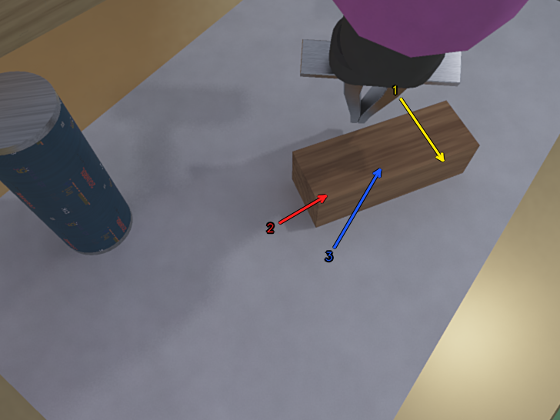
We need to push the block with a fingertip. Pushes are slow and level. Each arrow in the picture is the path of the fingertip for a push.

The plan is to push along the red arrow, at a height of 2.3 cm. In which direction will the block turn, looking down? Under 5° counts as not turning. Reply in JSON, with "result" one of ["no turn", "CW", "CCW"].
{"result": "no turn"}
